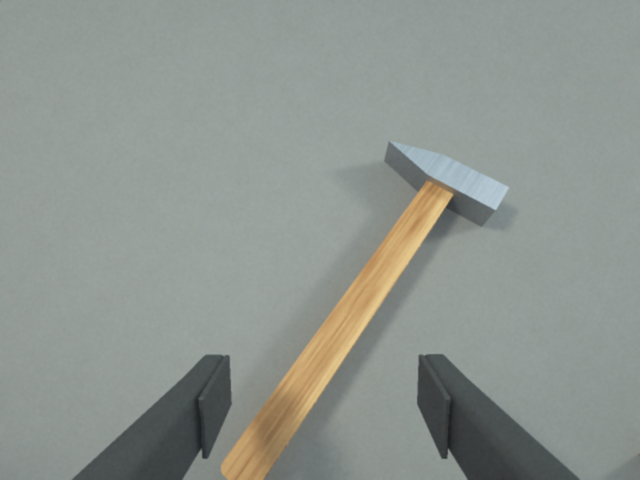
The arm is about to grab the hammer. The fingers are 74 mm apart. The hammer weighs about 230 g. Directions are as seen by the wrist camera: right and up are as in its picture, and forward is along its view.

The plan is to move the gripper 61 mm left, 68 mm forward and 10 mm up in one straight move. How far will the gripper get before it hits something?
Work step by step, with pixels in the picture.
Path of the gripper's tip: (324, 379) to (220, 316)
Height above the table: 45 mm to -10 mm
After 43 mm, a finger hits the hammer at (341, 359).
Answer: About 43 mm
